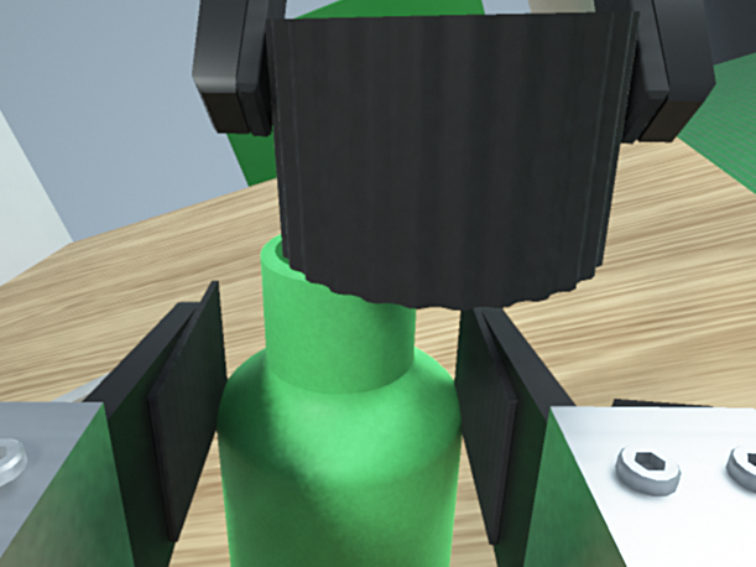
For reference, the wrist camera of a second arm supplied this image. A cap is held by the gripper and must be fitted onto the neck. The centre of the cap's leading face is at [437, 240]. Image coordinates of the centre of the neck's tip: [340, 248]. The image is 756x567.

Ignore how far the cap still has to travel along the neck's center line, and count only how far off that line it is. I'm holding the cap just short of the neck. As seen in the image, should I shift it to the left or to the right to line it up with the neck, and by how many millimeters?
To the left, 11.2 mm
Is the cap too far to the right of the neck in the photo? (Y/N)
Y
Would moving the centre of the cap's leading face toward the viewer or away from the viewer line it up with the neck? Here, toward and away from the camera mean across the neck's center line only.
away
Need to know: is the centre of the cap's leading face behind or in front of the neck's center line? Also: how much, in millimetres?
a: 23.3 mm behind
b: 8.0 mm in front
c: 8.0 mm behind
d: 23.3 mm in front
d
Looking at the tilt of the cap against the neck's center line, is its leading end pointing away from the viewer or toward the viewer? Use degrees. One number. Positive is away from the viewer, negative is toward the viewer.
0
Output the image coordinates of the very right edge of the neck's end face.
[416, 250]
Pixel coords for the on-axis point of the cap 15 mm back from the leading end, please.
[442, 80]
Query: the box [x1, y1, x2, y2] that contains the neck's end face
[263, 223, 416, 279]
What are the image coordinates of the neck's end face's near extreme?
[334, 279]
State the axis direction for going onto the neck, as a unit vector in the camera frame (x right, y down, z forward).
[-0.01, 0.92, 0.39]
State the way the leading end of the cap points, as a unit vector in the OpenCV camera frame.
[0.02, 0.92, 0.39]
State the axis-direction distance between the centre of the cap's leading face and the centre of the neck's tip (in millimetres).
10.1 mm
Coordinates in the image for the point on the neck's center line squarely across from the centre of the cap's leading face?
[340, 177]
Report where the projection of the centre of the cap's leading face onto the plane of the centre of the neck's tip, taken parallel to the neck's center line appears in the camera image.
[431, 331]
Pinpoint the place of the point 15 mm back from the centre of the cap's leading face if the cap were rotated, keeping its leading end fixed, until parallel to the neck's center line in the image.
[448, 80]
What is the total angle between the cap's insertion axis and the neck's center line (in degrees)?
2°
